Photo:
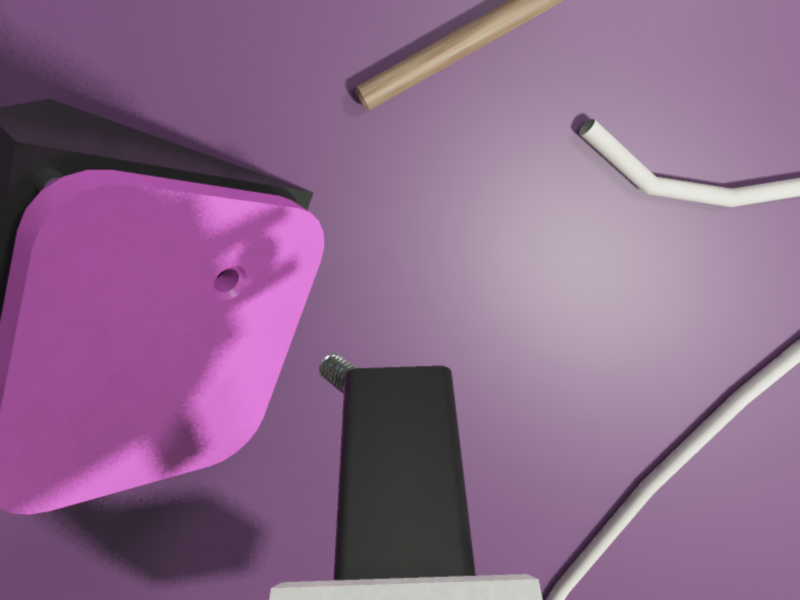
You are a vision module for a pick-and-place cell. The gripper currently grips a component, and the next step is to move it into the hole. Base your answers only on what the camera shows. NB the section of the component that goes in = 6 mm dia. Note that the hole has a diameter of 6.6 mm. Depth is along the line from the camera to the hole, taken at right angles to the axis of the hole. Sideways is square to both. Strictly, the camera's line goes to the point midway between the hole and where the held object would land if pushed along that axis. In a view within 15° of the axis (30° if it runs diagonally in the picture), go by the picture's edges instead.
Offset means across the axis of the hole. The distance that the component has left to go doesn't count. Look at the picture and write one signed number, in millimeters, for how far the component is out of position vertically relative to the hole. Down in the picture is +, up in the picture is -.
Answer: -1 mm
